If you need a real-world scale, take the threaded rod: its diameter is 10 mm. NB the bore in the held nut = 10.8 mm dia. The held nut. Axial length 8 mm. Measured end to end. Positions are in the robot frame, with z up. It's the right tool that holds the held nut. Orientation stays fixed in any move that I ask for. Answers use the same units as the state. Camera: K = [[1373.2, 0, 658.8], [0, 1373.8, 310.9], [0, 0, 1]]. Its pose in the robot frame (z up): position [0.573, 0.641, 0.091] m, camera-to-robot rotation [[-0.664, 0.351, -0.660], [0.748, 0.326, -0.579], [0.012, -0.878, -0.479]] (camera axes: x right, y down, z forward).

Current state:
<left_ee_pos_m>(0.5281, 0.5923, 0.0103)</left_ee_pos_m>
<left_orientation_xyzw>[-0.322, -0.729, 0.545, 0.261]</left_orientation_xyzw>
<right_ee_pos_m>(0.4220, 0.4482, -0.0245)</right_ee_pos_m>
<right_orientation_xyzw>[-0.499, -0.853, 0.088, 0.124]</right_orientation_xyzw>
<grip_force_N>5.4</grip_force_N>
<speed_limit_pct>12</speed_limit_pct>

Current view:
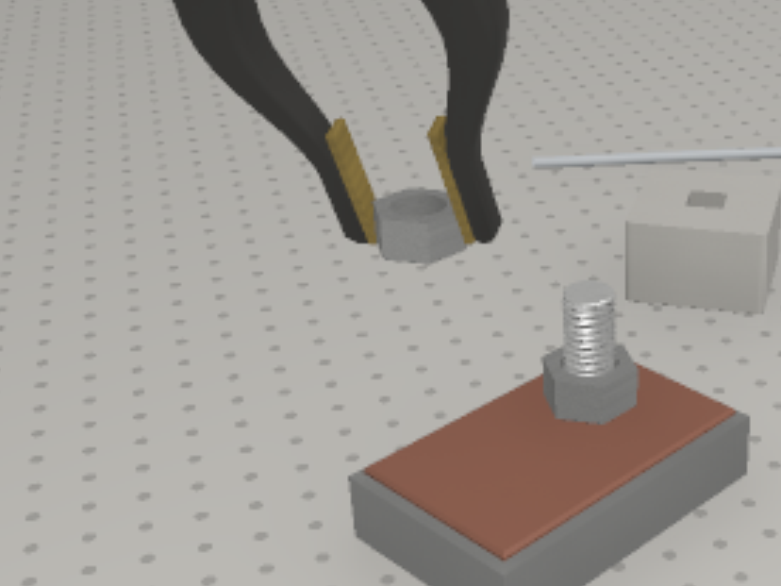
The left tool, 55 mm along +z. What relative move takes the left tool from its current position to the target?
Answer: (0.0000, 0.0000, 0.0550)
